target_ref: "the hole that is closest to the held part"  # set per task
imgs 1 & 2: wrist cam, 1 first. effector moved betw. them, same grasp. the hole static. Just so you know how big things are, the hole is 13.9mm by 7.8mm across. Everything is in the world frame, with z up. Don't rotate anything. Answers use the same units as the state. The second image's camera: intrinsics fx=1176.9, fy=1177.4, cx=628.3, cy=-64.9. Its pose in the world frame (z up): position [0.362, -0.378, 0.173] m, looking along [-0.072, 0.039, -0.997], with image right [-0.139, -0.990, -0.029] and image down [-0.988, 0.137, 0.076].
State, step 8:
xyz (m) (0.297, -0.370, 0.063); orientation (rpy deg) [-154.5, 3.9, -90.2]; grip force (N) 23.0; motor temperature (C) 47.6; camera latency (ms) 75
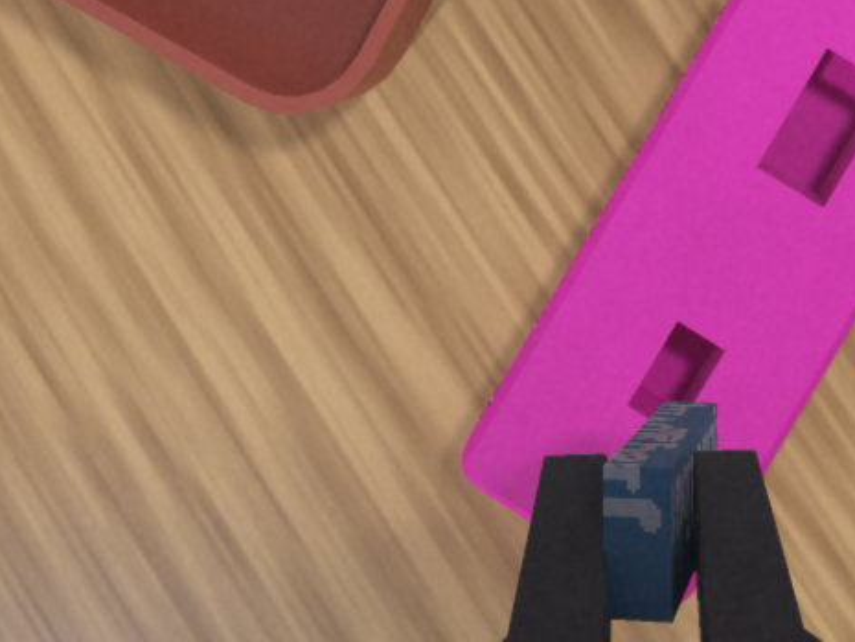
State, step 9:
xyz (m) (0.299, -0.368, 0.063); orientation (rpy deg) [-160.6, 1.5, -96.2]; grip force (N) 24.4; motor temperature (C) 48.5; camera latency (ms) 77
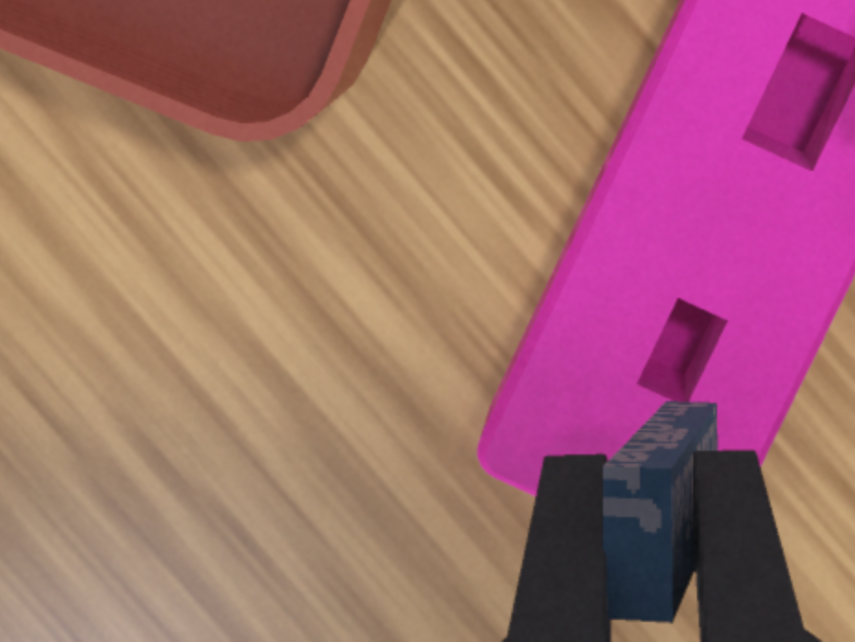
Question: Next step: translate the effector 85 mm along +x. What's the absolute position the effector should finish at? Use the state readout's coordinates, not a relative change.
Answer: (0.384, -0.368, 0.063)
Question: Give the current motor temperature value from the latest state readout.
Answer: 48.5 C
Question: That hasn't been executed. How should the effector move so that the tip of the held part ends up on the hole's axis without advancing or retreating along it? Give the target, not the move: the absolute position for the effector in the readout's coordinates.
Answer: (0.299, -0.367, 0.063)
